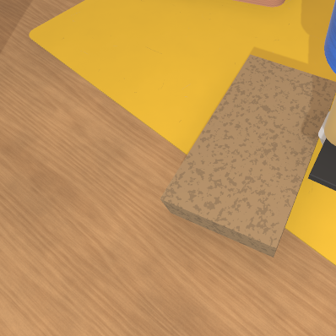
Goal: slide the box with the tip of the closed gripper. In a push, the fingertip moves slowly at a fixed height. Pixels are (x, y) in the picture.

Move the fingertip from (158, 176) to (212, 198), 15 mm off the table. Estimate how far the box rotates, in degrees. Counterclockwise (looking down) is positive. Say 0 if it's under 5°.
18
